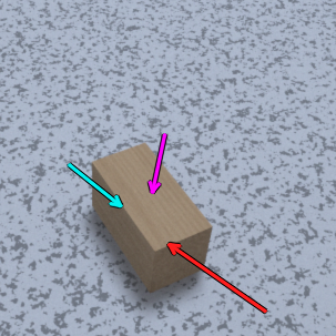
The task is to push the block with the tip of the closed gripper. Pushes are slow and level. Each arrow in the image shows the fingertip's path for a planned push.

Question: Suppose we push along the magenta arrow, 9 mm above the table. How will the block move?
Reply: It slides, and turns counterclockwise by about 25° (seen from above).
